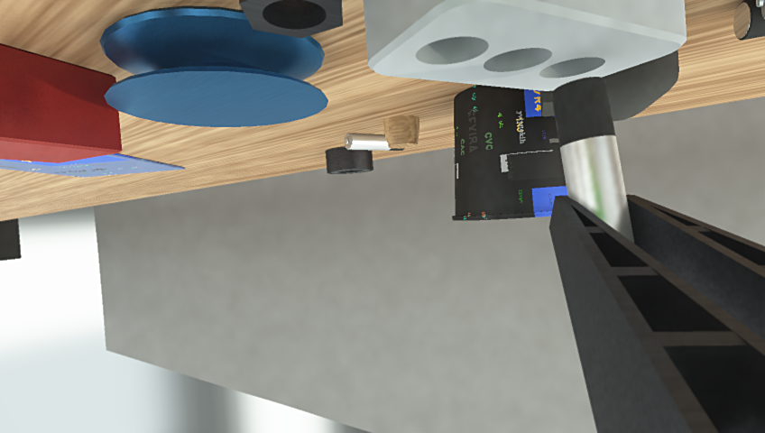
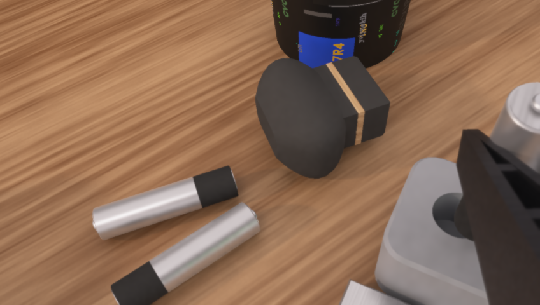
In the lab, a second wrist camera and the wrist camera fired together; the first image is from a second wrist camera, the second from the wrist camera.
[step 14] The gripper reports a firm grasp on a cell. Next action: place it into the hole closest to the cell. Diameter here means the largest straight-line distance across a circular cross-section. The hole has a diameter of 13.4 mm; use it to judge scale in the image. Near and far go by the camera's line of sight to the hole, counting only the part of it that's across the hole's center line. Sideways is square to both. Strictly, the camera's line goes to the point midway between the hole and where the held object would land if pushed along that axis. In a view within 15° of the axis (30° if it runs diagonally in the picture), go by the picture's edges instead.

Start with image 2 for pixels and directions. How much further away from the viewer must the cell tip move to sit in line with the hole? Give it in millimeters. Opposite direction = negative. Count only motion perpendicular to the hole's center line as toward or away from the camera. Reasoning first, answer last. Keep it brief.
Image 2: tip at [477, 222], hole at [459, 214]
Image 1: tip at [577, 86], hole at [571, 68]
Let g be the gap along the axis, d the offset away from image 2's camera, and s the offset to the right in image 2
s ≈ 4.2 mm
In image 2 it looks 0.1 mm out along the axis: 0.56 g + 0.83 d - 0.02 s = 0.1
In image 1 it looks 3.8 mm out along the axis: 0.96 g + 0.13 d - 0.23 s = 3.8
Solving: g = 5.4 mm, d = -3.4 mm
Answer: 3.4

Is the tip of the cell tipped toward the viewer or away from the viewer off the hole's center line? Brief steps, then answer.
If it were straight, the cell would be seen about 34° from end-on
It's seen about 28° from end-on
Its tail end leans 34 - 28 = 6° toward the viewer, so its tip points away from the viewer
Answer: Away

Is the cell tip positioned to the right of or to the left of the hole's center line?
Right
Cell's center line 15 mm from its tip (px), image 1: [589, 155]
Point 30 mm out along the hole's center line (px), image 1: [580, 202]
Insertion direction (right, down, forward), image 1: [-0.08, -1.00, -0.02]
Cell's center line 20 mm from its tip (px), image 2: [500, 180]
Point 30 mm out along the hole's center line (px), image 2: [496, 139]
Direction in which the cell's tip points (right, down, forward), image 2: [0.14, 0.54, 0.83]
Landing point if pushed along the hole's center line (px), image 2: [471, 233]
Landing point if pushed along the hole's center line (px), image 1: [575, 60]

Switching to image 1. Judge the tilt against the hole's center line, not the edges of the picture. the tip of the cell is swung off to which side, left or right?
left

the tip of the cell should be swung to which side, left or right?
right
